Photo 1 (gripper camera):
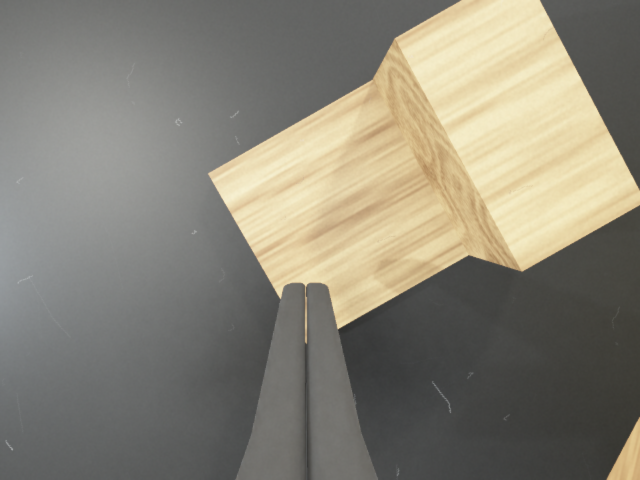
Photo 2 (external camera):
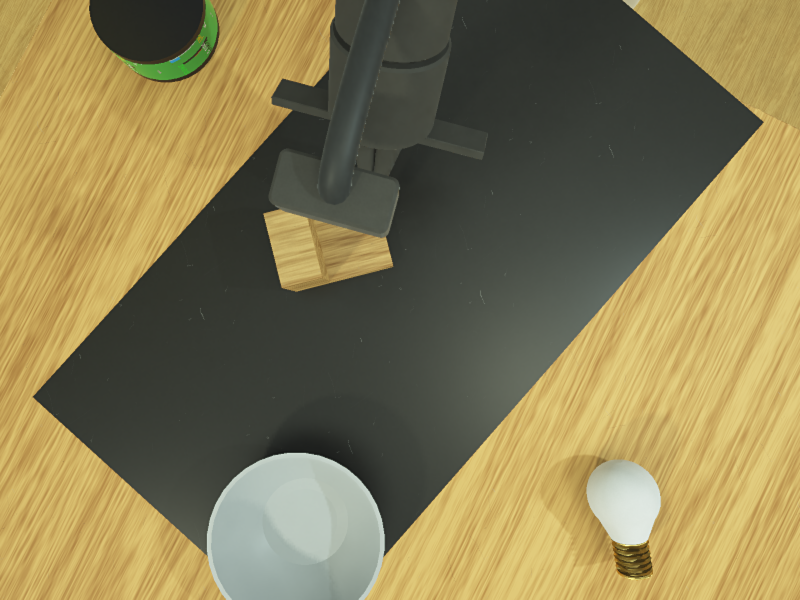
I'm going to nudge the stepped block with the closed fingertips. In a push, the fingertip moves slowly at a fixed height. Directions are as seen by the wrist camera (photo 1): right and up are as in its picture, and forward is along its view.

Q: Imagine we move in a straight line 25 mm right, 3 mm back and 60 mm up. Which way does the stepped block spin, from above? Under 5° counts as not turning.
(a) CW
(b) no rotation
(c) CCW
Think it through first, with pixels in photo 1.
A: The push goes from (305, 290) to (415, 29).
In photo 1, it goes mostly up.
The center of mass is at (439, 159). Projected to the push's height, it's at (453, 155).
The push's line passes left of the center of mass.
Pushing up, left of the center of mass, turns it clockwise.
Answer: a

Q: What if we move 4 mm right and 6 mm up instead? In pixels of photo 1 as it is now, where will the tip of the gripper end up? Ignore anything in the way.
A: (321, 267)

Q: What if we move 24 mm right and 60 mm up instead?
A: (407, 33)

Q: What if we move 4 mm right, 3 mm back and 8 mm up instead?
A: (323, 258)

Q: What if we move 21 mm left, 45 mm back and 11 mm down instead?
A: (168, 386)

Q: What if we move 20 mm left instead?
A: (219, 290)

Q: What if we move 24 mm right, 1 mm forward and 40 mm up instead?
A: (406, 118)

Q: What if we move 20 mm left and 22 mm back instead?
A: (202, 299)

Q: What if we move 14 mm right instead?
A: (367, 290)
